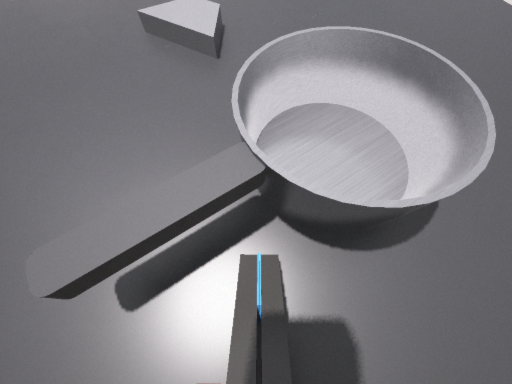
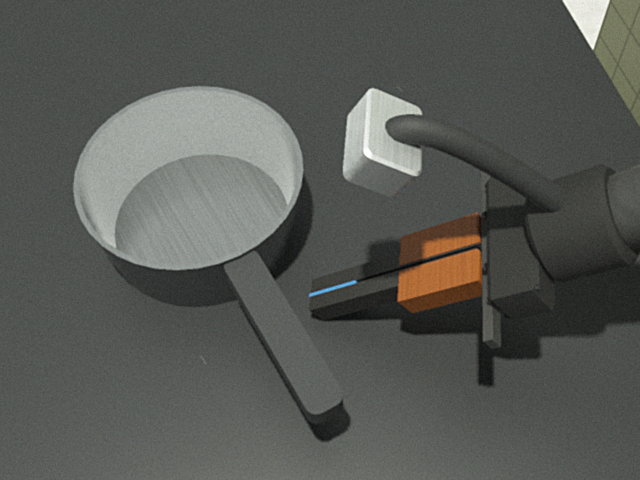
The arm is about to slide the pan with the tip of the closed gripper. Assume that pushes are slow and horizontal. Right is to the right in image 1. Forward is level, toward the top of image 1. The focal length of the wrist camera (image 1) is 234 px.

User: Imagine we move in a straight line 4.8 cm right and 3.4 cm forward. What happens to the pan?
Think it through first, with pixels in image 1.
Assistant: The push goes from (259, 262) to (328, 211).
In image 1, it goes mostly right.
The center of mass is at (330, 143). Projected to the push's height, it's at (324, 156).
The push's line passes below the center of mass.
Pushing right, below the center of mass, turns it counterclockwise.
Answer: It slides, and turns counterclockwise by about 15° (seen from above).

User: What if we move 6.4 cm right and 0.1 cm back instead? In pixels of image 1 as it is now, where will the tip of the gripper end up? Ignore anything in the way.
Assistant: (364, 263)

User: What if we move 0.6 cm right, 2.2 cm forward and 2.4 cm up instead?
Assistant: (269, 214)
